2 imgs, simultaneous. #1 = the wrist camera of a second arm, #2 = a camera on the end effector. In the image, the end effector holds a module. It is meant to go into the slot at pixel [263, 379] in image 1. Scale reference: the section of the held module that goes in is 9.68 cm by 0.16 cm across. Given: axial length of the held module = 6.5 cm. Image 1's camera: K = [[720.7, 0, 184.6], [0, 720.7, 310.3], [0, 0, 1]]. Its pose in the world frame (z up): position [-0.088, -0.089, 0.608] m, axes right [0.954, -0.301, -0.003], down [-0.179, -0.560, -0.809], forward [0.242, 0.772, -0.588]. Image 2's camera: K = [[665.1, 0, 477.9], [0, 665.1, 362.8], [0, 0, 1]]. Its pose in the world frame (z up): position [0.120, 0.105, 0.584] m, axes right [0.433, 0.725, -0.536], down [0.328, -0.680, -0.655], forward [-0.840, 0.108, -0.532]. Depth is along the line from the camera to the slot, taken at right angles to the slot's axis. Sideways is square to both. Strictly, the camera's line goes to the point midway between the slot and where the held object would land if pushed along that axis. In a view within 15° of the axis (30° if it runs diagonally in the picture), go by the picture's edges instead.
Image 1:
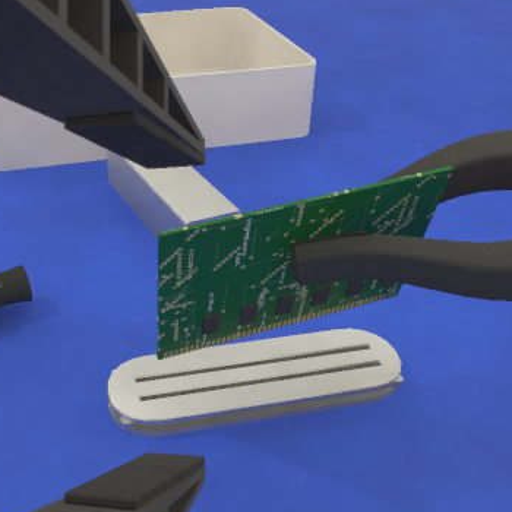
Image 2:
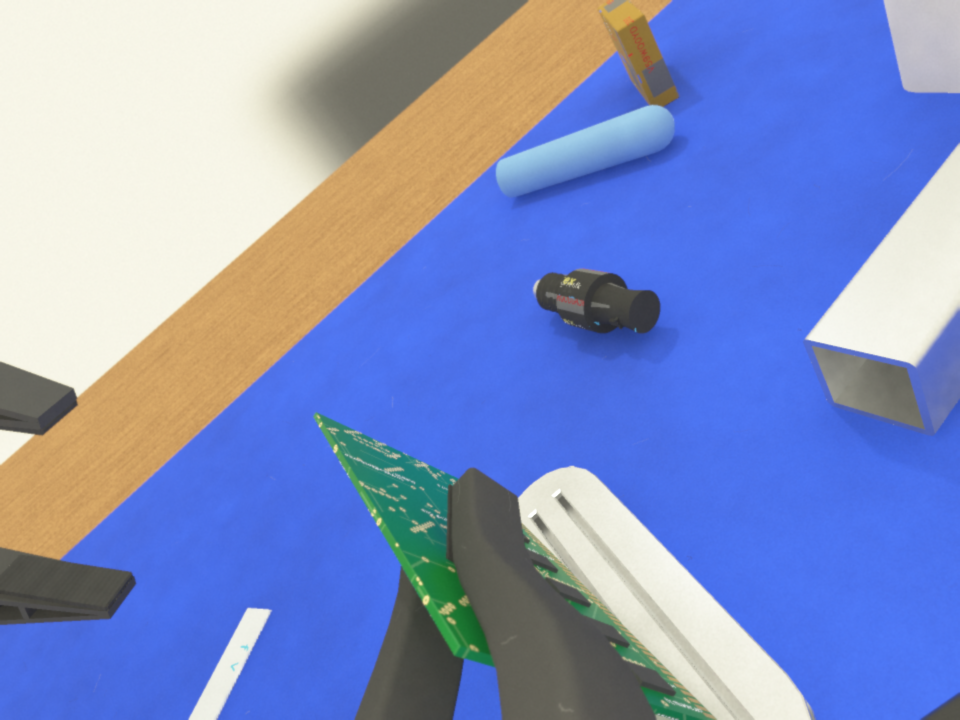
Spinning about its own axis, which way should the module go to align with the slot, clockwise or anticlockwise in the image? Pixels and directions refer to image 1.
It should go clockwise.
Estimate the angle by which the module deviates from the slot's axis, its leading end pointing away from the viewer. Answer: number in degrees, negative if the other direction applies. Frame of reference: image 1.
17
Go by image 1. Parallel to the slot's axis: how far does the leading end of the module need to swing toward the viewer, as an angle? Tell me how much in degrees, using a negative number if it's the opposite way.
17
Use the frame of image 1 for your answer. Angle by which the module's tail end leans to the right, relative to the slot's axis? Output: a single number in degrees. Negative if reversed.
5
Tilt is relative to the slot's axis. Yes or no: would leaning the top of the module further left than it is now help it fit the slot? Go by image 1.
yes
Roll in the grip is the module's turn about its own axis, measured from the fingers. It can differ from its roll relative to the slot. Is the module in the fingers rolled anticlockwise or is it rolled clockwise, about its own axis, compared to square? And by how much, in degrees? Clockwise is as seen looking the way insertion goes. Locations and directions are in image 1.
19° anticlockwise
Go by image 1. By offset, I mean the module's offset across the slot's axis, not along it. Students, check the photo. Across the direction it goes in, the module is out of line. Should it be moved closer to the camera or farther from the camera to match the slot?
Closer
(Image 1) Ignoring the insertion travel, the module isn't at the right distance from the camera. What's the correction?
Bring it closer to the camera.
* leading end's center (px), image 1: (281,325)
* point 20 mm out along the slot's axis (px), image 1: (267,339)
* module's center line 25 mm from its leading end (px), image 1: (292,283)
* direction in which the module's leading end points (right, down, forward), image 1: [-0.04, 0.60, 0.80]
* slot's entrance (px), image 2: (608,616)
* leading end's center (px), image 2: (579,584)
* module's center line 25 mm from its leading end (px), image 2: (507,554)
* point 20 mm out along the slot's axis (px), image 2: (575,581)
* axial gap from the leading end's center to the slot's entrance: 25.1 mm
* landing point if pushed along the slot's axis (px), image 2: (621,629)
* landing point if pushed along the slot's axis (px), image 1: (276,376)
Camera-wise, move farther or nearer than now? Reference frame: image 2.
Farther
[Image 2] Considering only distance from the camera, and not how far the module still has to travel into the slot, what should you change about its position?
Move it farther from the camera
